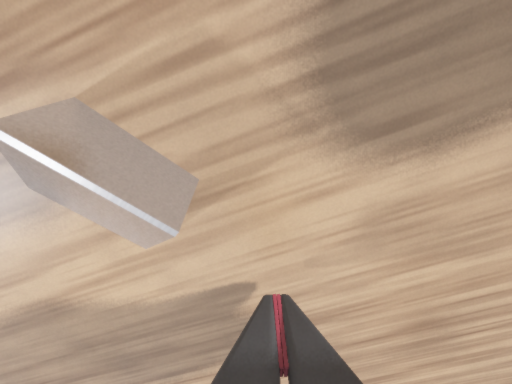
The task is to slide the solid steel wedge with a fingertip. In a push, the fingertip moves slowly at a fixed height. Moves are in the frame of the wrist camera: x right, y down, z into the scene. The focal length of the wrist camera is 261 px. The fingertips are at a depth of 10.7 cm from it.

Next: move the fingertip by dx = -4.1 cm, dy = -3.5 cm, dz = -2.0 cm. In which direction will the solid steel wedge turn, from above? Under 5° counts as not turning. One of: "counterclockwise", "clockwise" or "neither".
neither
